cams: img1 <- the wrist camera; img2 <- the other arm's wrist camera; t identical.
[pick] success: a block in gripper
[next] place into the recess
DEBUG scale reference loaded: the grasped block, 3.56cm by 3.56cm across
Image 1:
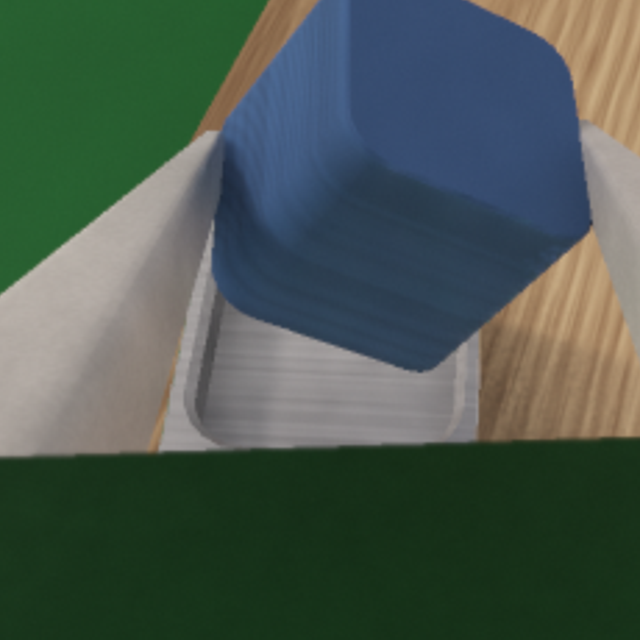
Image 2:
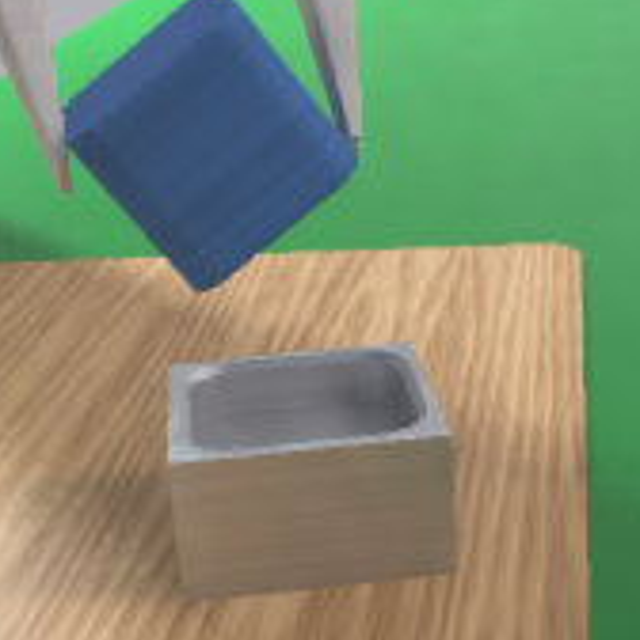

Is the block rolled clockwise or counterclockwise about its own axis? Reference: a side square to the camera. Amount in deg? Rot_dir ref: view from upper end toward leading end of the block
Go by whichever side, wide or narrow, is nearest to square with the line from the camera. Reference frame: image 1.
31.9° counterclockwise
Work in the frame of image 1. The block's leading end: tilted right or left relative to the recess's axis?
left
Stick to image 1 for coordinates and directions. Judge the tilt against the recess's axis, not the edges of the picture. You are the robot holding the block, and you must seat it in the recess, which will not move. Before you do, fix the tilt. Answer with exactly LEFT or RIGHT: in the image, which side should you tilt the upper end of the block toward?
LEFT
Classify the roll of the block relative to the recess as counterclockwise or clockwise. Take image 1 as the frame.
counterclockwise
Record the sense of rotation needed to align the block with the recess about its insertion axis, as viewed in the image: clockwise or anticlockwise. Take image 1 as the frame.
clockwise
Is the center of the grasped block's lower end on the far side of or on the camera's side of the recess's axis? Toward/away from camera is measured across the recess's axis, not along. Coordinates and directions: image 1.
camera's side
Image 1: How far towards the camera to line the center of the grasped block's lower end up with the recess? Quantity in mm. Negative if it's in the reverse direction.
-7
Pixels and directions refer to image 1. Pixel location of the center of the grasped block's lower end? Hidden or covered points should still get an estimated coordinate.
[331, 239]
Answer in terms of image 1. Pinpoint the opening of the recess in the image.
[331, 334]
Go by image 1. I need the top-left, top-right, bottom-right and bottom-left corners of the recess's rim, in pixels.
[225, 230], [462, 241], [451, 451], [185, 437]
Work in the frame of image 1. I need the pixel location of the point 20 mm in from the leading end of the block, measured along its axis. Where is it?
[411, 154]
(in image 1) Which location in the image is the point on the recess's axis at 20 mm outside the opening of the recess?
[324, 255]
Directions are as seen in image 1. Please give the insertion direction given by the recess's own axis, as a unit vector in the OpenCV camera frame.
[0.00, 0.66, 0.75]
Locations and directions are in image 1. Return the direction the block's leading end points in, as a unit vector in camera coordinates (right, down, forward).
[-0.55, 0.57, 0.61]
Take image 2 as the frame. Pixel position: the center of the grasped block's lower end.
[266, 209]
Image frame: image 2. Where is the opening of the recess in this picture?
[298, 396]
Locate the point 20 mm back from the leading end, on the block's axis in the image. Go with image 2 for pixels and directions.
[193, 121]
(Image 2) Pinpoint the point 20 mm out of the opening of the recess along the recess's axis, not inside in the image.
[289, 289]
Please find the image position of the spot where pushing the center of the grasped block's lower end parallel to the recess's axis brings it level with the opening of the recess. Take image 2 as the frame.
[282, 384]
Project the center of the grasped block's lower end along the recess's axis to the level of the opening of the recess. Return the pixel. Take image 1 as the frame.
[342, 372]
